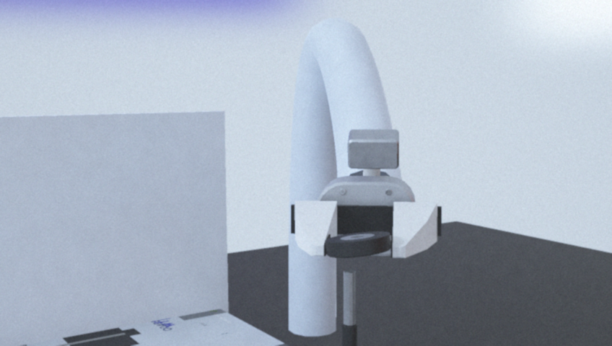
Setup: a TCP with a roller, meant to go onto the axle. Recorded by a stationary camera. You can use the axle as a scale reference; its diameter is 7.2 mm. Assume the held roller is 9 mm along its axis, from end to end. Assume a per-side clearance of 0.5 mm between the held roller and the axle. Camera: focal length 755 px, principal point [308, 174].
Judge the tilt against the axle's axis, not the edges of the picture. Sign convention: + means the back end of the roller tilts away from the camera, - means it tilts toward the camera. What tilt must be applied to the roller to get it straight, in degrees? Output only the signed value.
-4

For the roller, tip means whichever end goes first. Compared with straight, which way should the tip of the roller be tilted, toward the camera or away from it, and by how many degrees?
Away from the camera, 4°

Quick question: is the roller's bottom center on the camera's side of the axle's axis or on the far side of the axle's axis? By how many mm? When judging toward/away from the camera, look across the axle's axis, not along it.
Can't tell exactly from this view: somewhere between 6.0 mm to the far side and 17.0 mm to the far side. I'd look again from closer, or from another side.

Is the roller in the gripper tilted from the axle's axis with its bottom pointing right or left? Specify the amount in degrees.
Right, 7 deg

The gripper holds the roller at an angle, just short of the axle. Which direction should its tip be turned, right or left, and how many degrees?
Left, 7 degrees

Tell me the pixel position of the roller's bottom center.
[359, 252]

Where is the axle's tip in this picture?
[349, 270]

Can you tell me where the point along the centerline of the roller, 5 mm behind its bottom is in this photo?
[358, 243]

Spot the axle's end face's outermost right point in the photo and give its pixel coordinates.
[355, 270]

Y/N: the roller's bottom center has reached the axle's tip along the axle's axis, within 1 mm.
No

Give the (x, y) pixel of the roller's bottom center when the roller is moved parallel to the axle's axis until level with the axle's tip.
[359, 266]

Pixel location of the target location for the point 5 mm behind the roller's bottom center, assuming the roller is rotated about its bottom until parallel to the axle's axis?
[359, 244]
